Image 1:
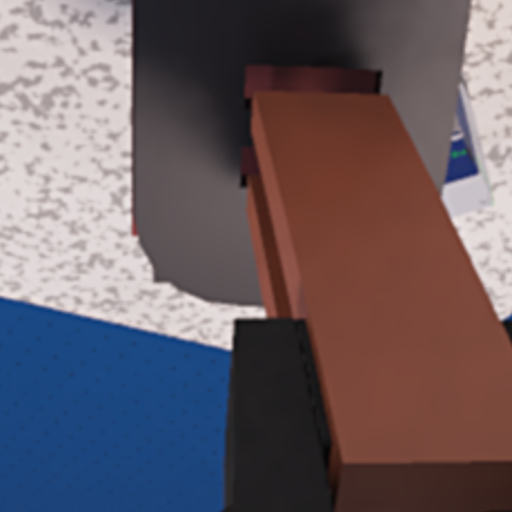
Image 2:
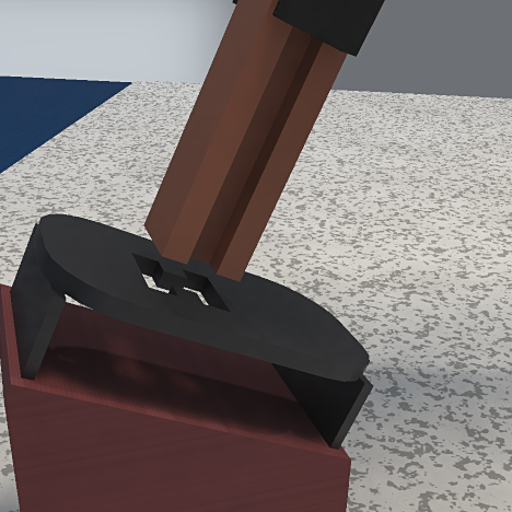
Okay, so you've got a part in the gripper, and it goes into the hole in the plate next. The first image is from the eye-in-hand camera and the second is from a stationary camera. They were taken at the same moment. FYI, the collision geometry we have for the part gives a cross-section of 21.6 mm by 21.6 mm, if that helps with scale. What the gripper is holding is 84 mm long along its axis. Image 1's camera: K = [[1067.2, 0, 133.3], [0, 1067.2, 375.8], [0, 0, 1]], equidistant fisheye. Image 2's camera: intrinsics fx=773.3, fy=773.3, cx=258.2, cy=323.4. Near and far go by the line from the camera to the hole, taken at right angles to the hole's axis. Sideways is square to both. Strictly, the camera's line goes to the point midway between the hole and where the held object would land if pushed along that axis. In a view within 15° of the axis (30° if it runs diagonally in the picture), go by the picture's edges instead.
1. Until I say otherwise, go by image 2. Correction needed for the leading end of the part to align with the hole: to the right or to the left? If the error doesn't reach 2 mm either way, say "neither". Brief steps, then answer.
Tip at (190, 253), hole at (180, 281)
Gap along the axis ≈ 8.2 mm
Pushed straight in, it lands at (178, 281)
Its miss has a component of 2.0 px to the left
Scale that way ≈ 3.89 px/mm
Offset = 2.0 / 3.89 = 0.5 mm
Final answer: neither
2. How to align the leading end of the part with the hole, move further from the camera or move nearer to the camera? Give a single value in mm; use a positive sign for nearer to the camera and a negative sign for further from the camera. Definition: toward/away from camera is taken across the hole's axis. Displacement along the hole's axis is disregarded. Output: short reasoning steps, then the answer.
Image 2: tip at (190, 253), hole at (180, 281)
Image 1: tip at (316, 153), hole at (310, 129)
Let g be the gap along the axis, d the offset away from image 2's camera, and s the offset to the right in image 2
s ≈ -0.5 mm
In image 2 it looks 7.8 mm out along the axis: 0.96 g + 0.29 d = 7.8
In image 1 it looks 4.0 mm out along the axis: 0.45 g - 0.61 d - 0.65 s = 4.0
Solving: g = 8.1 mm, d = 0.0 mm
Final answer: 0.0
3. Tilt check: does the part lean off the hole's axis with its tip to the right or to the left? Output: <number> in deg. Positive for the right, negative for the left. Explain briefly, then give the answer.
Tip at (190, 253)
50 mm back along its center line: (274, 65)
If it were straight, that would be at (273, 65)
The difference has a component of 0.3 px to the right
At about 4.26 px/mm, that's 0.3 / 4.26 = 0.1 mm
Its back end leans asin(0.1 / 50) = 0° that way
Final answer: 0
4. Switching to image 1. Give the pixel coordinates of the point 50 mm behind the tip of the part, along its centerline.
(374, 336)
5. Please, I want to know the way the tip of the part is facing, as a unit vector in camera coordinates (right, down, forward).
[0.00, -0.62, 0.78]
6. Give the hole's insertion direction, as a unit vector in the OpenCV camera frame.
[0.00, -0.62, 0.78]
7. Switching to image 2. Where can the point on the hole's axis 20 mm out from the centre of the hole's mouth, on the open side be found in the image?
(211, 212)
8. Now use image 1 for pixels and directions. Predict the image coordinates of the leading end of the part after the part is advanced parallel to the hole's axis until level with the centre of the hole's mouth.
(309, 132)
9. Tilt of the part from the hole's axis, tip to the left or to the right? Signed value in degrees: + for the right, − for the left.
0
